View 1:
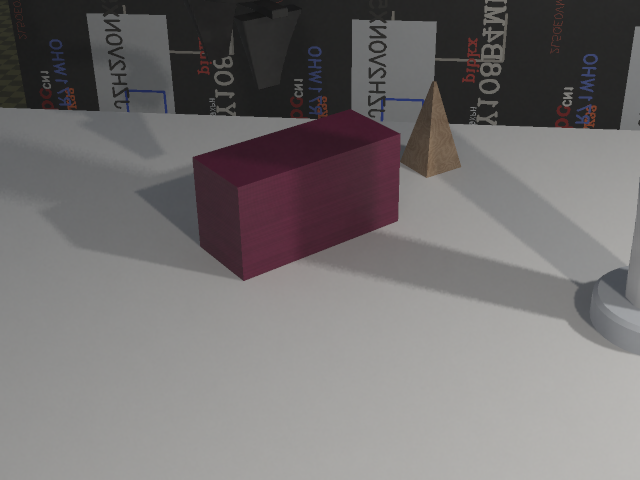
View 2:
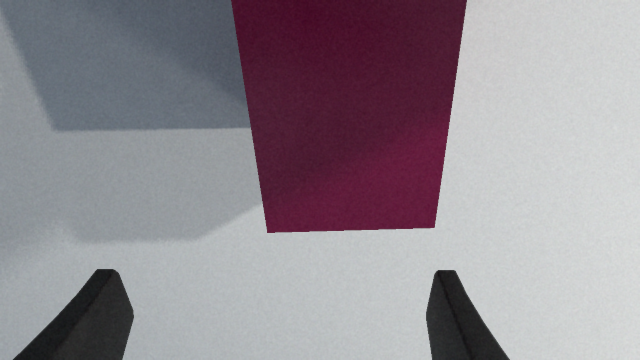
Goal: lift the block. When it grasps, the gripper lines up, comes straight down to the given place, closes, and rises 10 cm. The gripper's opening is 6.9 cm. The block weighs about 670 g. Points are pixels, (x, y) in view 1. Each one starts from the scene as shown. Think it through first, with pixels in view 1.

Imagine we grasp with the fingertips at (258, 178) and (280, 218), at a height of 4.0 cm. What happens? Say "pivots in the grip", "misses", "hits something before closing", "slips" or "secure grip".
Way in: a finger hits the block at (269, 174).
Answer: hits something before closing

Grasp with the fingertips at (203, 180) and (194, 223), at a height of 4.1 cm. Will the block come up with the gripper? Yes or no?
Way in: clear.
The fingers overlap it by 3.7 cm from their tips.
They meet a corner or a slope.
That's too steep for friction to hold.
Answer: No
